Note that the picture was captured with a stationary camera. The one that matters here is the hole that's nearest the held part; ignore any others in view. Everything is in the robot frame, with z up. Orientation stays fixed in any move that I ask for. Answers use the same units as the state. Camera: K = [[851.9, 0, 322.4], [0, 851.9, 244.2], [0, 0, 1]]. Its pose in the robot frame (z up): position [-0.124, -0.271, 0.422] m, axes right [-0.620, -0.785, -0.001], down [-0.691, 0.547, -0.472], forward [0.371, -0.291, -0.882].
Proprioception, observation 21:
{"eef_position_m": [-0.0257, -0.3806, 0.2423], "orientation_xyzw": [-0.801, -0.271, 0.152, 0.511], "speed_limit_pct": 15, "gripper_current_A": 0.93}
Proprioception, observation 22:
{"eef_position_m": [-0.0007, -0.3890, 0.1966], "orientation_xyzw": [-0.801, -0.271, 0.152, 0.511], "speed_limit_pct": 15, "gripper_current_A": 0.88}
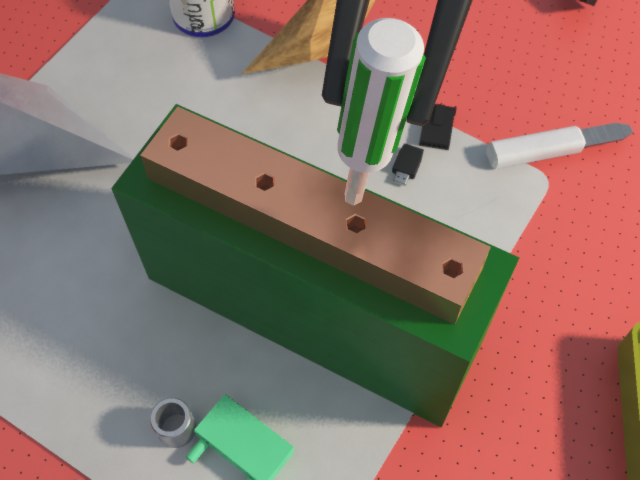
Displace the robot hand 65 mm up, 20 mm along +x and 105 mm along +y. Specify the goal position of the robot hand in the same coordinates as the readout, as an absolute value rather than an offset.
[0.0193, -0.2840, 0.2616]
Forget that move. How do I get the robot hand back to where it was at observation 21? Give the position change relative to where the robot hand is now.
[-0.0250, 0.0084, 0.0457]
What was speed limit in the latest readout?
15%
